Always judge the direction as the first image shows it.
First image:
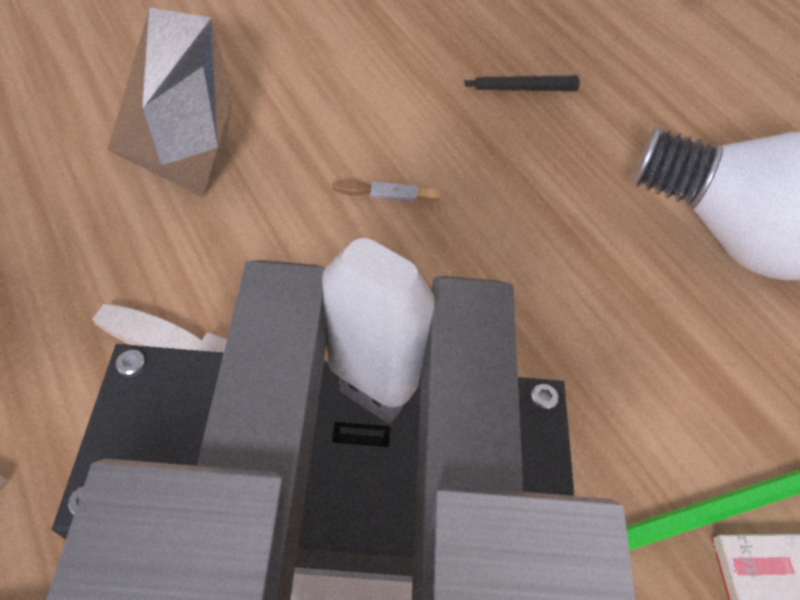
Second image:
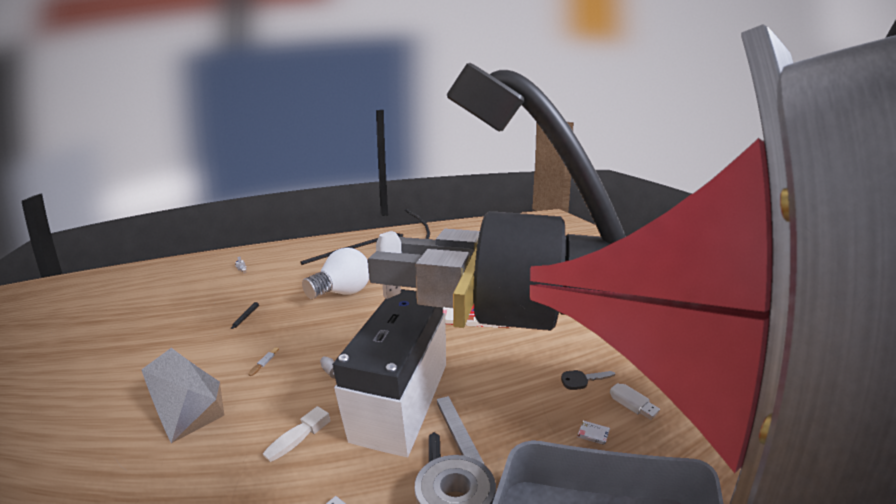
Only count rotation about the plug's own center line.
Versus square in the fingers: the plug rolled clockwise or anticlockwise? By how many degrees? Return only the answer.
30° clockwise
